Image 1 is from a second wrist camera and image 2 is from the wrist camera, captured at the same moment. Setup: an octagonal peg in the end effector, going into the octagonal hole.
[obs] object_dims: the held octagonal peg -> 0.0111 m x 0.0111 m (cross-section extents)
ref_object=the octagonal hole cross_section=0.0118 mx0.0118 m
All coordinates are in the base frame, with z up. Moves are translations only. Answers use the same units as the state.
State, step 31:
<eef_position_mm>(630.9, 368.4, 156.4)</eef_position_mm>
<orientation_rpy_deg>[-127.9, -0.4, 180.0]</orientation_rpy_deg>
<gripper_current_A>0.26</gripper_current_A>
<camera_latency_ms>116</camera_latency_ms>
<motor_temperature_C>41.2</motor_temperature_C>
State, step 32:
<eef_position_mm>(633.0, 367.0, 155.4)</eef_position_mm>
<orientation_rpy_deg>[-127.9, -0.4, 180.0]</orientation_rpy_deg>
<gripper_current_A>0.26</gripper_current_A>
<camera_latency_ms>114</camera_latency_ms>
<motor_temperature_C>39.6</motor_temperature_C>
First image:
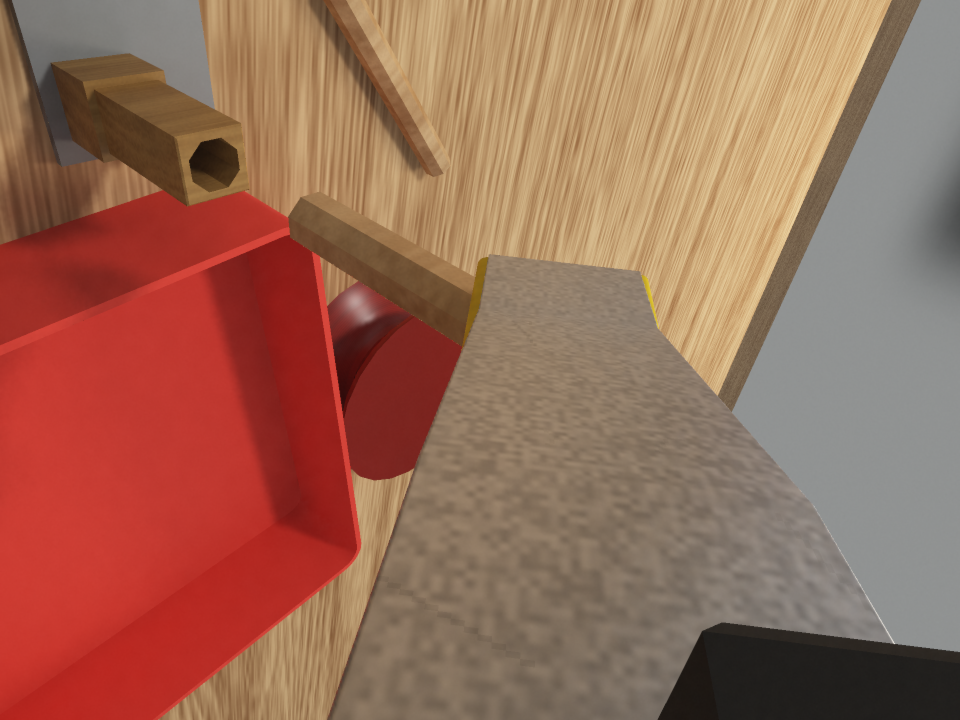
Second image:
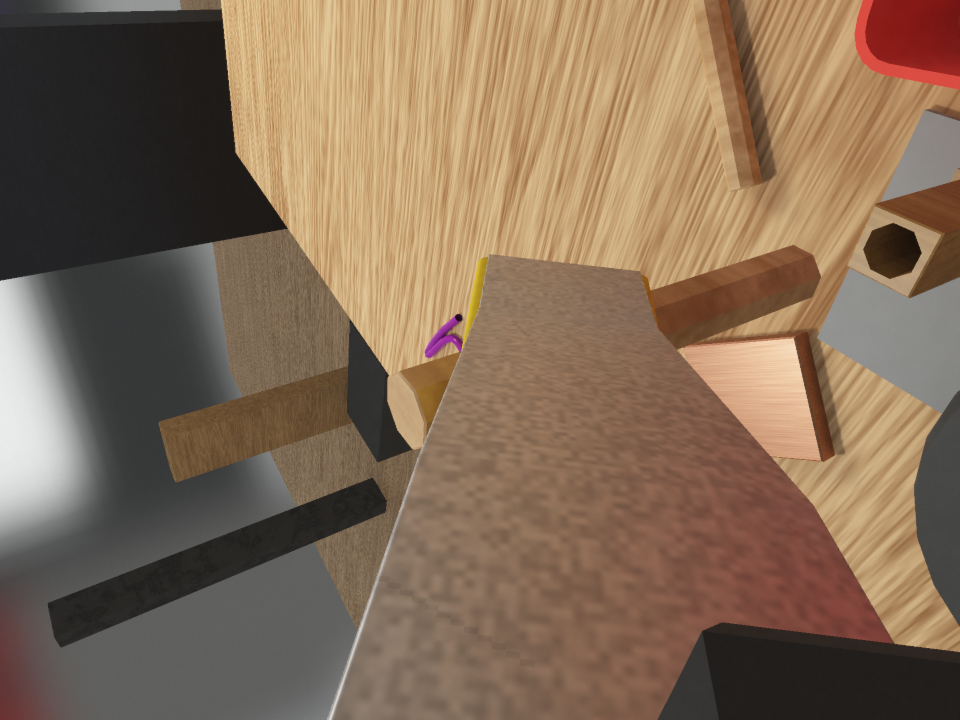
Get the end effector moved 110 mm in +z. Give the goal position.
(633.0, 367.0, 265.4)

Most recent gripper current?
0.26 A

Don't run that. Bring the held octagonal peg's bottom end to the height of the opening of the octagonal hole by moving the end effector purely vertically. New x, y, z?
(633.0, 367.0, 122.1)

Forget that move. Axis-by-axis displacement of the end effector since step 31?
(2.1, -1.4, -1.0)
